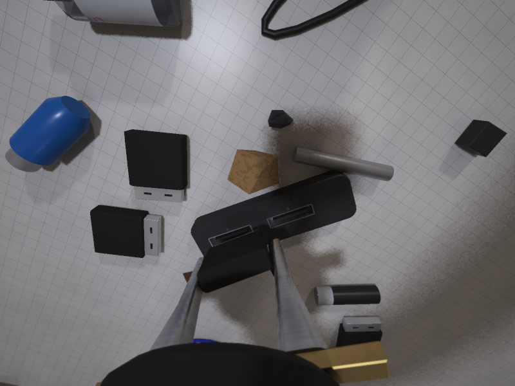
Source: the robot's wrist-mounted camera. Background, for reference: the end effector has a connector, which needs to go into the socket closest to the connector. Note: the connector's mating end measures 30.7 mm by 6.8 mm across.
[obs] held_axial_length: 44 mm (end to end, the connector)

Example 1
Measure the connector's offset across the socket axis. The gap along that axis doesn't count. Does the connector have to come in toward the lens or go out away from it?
out

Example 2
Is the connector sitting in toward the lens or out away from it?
in

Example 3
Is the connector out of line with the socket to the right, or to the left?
right

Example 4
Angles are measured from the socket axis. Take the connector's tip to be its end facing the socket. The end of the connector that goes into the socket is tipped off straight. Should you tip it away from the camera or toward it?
toward
